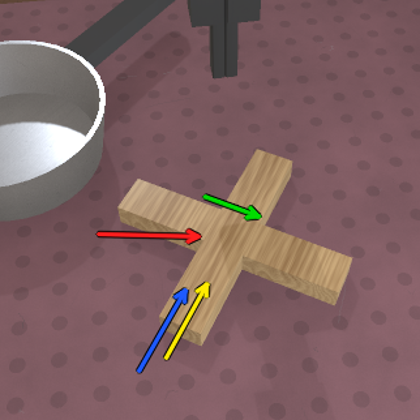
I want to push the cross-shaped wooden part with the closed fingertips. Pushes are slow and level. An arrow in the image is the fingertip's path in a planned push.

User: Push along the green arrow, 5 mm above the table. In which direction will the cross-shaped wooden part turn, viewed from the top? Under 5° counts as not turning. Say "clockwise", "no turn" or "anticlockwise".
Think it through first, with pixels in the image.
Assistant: The push goes from (205, 196) to (258, 216).
In the image, it goes mostly right.
The center of mass is at (231, 239).
The push's line passes above the center of mass.
Pushing right, above the center of mass, turns it clockwise.
Answer: clockwise
